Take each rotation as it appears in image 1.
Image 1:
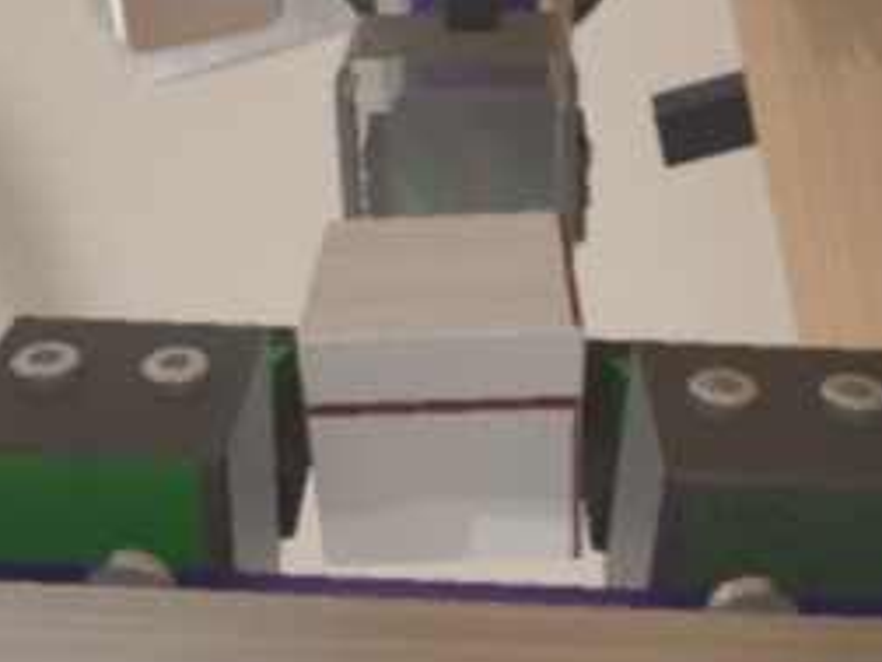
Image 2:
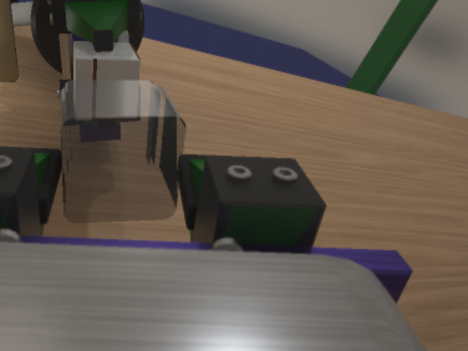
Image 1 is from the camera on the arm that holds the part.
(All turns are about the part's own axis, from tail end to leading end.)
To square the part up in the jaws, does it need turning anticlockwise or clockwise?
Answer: clockwise
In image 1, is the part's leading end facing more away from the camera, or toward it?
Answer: away
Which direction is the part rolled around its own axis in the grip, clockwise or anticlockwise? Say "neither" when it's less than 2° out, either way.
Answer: anticlockwise
